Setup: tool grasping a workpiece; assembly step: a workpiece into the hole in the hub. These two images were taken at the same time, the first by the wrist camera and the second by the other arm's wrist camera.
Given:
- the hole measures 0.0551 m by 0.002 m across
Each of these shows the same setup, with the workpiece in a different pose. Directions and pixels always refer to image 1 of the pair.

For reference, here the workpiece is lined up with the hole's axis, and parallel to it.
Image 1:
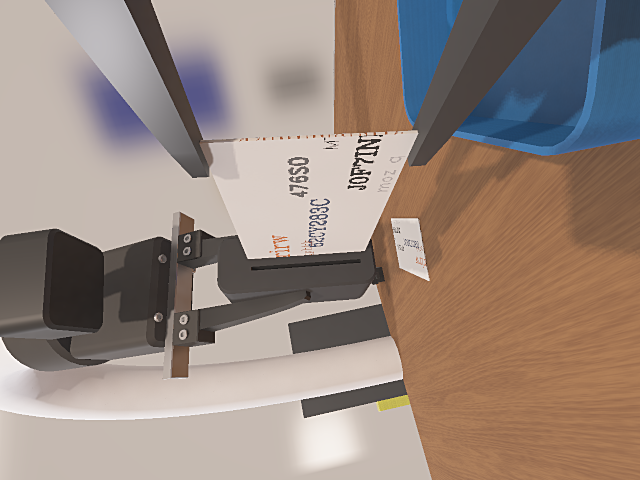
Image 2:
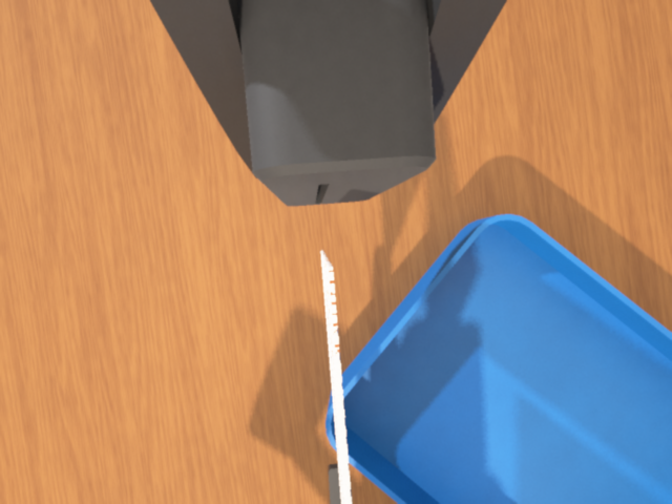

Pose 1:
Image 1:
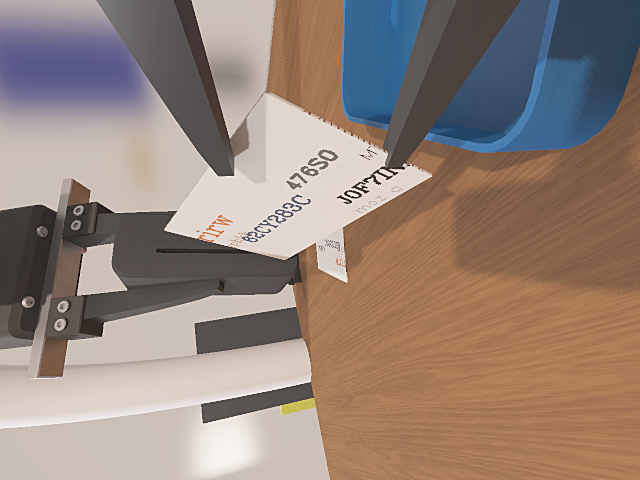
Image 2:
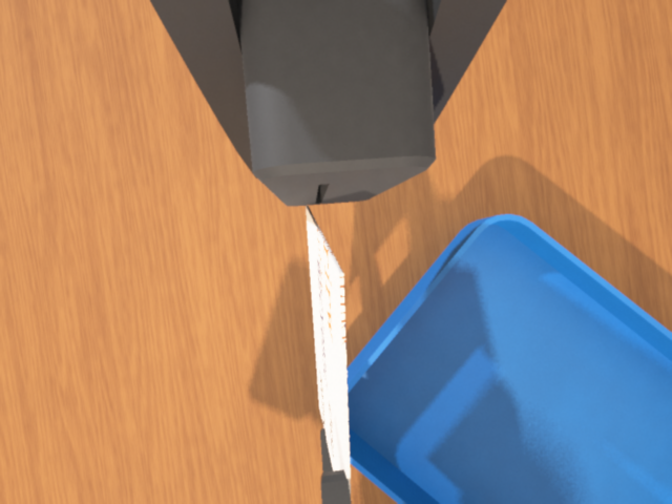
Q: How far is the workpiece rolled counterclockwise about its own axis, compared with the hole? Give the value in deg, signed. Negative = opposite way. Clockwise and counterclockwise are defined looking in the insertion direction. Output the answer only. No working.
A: -7

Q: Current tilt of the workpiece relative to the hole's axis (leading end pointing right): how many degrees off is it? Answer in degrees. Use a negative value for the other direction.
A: -19

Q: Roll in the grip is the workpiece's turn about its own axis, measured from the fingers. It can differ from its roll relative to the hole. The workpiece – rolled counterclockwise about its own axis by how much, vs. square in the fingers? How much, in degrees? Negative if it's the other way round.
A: -7

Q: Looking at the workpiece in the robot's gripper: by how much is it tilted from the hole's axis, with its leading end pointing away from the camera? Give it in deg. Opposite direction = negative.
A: -2

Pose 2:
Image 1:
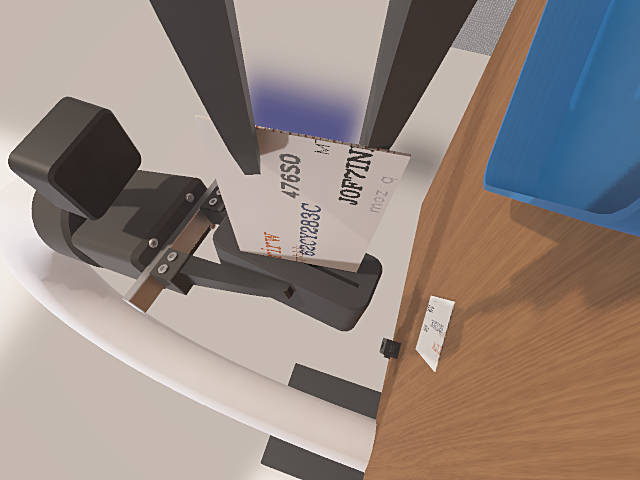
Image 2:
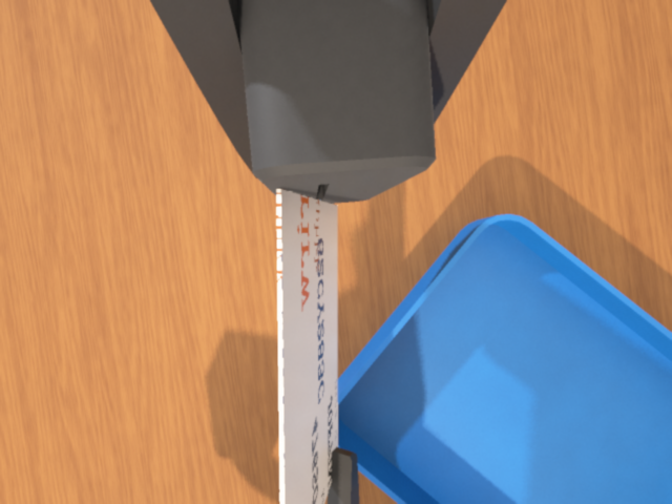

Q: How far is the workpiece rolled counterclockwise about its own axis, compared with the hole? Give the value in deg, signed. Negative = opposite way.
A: 15

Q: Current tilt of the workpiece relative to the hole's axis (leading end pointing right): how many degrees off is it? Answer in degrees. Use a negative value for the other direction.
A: 1

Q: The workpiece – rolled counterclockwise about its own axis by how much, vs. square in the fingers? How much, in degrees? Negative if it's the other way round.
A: -15

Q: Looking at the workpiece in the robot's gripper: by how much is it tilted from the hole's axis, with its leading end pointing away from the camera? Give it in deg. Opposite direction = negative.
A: 4

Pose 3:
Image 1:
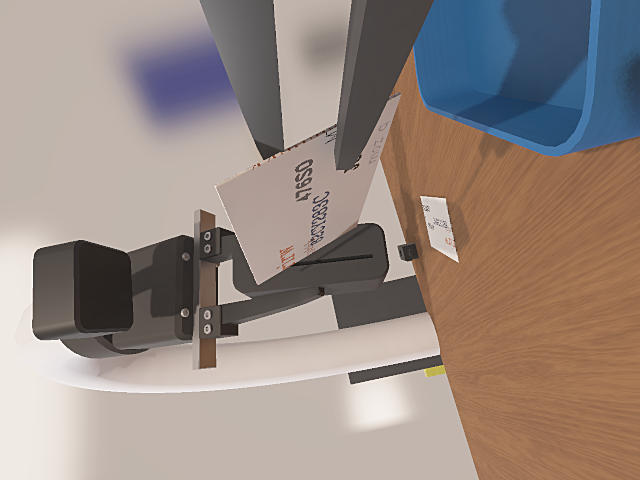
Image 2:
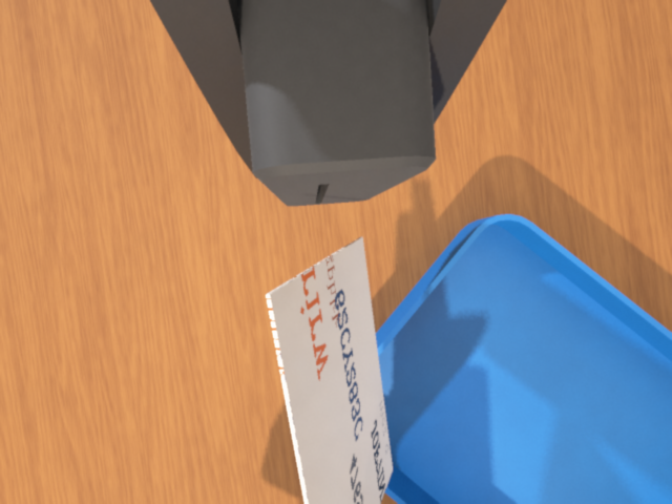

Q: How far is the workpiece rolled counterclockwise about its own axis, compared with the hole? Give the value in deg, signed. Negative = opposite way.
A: 28

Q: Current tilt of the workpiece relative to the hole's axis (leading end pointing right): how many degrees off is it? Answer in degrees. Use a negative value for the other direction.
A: -7

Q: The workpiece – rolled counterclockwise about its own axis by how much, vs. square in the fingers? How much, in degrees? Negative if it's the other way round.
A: 28

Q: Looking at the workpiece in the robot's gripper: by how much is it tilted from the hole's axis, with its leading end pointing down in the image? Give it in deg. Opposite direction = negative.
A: 5
